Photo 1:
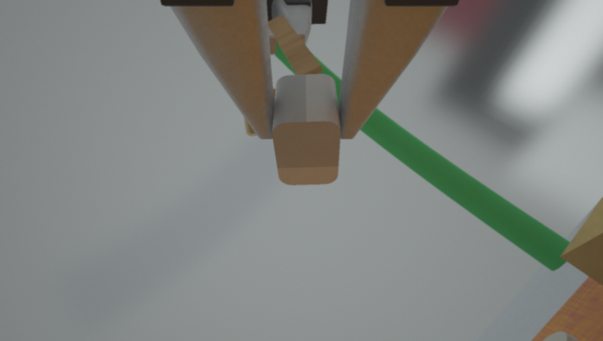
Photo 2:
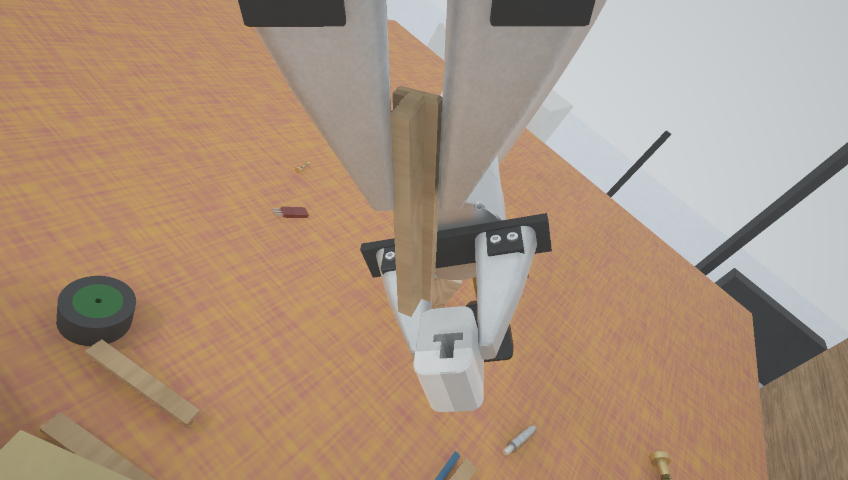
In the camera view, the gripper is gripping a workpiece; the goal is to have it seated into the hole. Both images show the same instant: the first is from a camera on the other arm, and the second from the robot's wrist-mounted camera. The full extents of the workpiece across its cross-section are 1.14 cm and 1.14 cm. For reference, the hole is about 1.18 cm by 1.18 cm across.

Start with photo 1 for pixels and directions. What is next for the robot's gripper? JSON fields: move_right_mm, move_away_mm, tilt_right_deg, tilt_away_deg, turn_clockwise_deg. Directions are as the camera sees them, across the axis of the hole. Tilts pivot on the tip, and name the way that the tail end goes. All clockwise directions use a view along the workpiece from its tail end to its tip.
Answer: {"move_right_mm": -5.5, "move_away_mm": -4.1, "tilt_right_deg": 16, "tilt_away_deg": -8, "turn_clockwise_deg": -19}
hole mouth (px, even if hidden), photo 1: (302, 116)
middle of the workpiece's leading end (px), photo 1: (314, 81)
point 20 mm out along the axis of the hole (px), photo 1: (302, 86)
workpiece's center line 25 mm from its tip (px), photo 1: (299, 59)
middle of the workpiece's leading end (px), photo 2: (412, 303)
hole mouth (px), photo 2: (447, 345)
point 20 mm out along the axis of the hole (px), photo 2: (435, 310)
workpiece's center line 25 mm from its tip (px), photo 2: (411, 255)
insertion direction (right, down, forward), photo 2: [0.25, 0.75, 0.61]
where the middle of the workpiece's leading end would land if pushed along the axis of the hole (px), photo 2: (432, 355)
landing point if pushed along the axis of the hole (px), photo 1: (316, 123)
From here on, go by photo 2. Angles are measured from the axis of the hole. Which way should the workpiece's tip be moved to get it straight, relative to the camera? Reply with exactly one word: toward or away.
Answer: toward
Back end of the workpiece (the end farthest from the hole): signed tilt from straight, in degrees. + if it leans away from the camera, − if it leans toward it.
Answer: -13°
